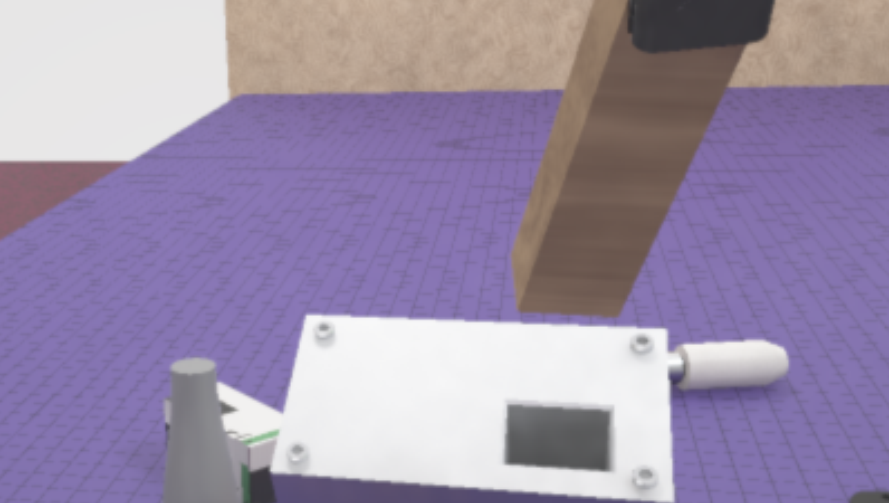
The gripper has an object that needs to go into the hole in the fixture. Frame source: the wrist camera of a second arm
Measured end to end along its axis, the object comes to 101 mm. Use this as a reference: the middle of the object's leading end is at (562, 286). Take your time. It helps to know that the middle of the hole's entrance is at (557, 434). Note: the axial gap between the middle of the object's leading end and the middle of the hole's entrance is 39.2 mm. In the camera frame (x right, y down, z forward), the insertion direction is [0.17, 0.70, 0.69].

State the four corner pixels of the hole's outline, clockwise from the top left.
(507, 401), (610, 407), (610, 469), (503, 461)

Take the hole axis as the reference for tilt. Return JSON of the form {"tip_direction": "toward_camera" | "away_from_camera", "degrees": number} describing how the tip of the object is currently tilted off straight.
{"tip_direction": "away_from_camera", "degrees": 6}

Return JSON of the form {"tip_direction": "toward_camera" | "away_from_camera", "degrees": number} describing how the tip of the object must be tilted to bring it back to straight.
{"tip_direction": "toward_camera", "degrees": 6}

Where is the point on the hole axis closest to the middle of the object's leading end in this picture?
(561, 310)

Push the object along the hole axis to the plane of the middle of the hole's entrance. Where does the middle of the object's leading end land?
(558, 411)

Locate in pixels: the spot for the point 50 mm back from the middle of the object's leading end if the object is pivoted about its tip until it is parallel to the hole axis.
(570, 82)

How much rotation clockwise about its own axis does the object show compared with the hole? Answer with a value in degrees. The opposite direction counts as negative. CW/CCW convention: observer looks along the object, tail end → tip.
-9

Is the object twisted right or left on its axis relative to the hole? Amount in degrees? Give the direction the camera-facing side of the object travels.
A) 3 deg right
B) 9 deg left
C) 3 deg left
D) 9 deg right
D

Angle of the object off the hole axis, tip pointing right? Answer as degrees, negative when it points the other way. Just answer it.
-12

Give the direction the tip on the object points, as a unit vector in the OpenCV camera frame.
[-0.01, 0.60, 0.80]

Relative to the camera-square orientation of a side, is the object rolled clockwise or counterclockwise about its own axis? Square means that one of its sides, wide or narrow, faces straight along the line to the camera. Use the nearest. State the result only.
Counterclockwise

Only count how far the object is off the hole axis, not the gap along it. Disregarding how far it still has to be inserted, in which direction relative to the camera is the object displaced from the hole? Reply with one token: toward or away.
away

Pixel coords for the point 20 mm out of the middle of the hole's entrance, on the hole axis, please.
(559, 374)

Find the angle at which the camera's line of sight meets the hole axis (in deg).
39 deg

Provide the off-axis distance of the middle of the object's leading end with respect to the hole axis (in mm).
6.7 mm
